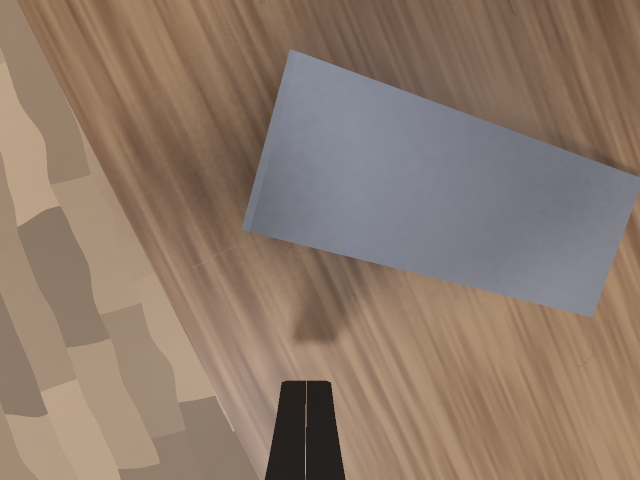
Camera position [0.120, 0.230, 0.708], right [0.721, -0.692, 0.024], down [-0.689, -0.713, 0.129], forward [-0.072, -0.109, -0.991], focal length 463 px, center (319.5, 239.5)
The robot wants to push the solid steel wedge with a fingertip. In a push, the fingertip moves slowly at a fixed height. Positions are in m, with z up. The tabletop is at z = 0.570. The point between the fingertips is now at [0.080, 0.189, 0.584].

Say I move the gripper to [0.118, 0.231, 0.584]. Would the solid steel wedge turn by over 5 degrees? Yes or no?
Yes

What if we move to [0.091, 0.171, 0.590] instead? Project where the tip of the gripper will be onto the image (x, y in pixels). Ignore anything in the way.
[381, 412]

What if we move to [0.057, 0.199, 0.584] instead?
[221, 415]
